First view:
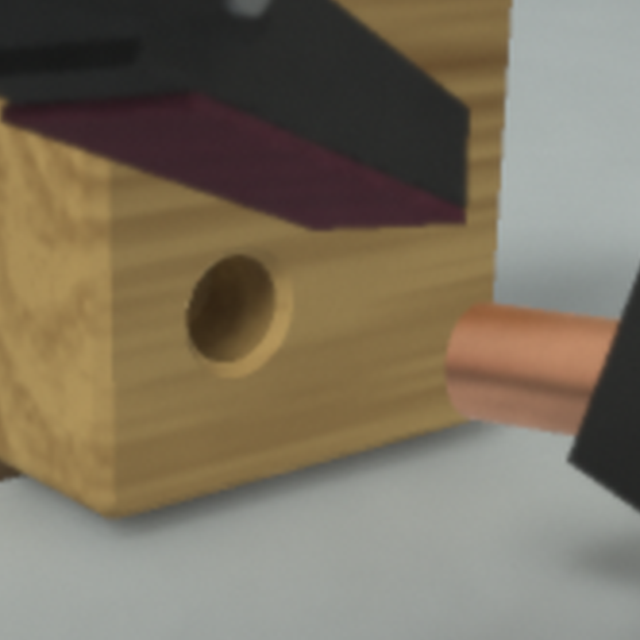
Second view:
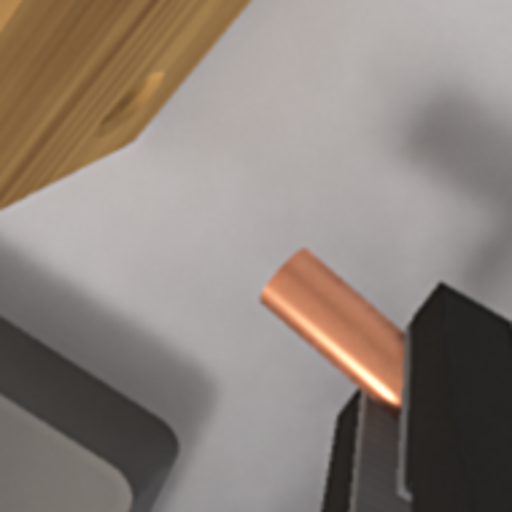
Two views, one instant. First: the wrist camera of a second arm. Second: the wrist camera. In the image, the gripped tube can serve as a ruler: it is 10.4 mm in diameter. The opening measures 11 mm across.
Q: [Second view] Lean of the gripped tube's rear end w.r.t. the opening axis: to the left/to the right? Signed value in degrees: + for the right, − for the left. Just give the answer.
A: +5
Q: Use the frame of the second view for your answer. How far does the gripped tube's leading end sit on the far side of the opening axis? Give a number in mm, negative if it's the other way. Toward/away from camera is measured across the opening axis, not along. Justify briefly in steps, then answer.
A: The second view: tip at (283, 275), opening at (129, 105)
The first view: tip at (480, 361), opening at (239, 312)
Let g be the gap along the axis, d the offset away from the second view's camera, and s the offset to the right in the second view
s ≈ -0.9 mm
In the second view it looks 30.9 mm out along the axis: 0.98 g + 0.2 d = 30.9
In the first view it looks -4.0 mm across the axis (down is positive): 1.0 d + 0.08 s = -4.0
Solving: g = 32.3 mm, d = -3.9 mm
Answer: -3.9
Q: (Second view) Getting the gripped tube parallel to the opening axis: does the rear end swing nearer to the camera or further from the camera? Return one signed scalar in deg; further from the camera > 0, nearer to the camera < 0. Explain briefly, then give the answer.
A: If it were straight, the gripped tube would be seen about 89° from end-on
It's seen about 78° from end-on
Its rear end leans 89 - 78 = 11° nearer to the camera, so its tip points further from the camera
Answer: +11
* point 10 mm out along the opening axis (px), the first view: (305, 339)
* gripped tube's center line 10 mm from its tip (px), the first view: (576, 375)
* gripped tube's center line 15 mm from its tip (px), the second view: (361, 343)
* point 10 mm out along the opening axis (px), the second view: (179, 157)
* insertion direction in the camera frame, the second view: [-0.68, -0.71, -0.17]
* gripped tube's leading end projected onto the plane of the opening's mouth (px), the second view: (121, 105)
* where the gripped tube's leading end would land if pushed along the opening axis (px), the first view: (250, 272)
